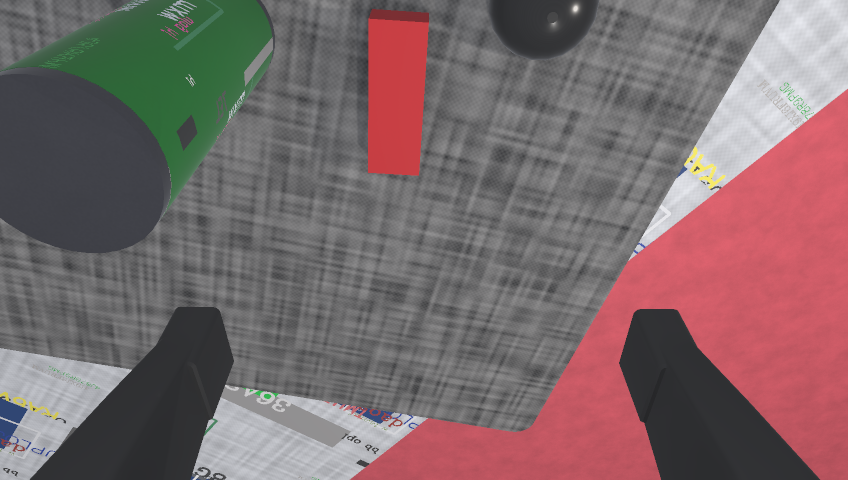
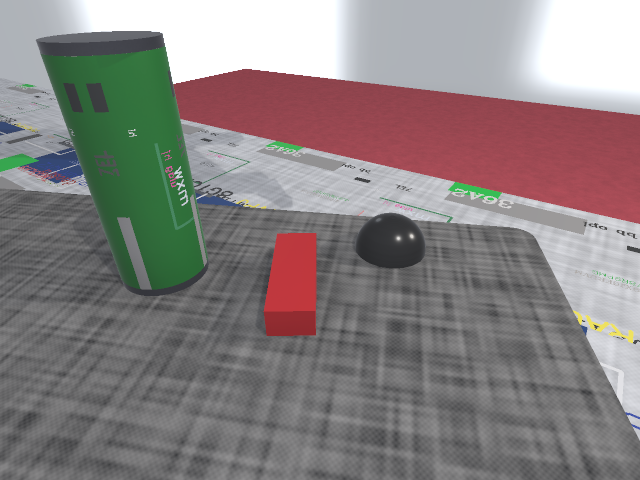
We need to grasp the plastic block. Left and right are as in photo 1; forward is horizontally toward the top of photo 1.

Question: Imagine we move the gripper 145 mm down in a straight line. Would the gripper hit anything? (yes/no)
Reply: no
